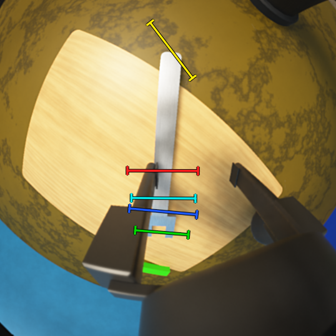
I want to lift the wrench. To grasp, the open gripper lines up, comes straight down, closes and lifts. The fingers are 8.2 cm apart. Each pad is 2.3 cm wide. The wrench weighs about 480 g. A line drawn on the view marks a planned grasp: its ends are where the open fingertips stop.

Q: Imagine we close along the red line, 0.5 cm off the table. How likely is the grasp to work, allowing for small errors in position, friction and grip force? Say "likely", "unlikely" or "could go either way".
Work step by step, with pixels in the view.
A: Open fingertips: (127, 170) and (198, 170)
Way in: clear.
The fingers overlap it by 0.6 cm from their tips.
Width at the pads: 2.0 cm
Once gripped, the pads press on it head-on.
Weight: about 480 g
Center of mass: (162, 171), 0.1 cm horizontally from the middle of where it's gripped
The pads can hold that.
Answer: likely
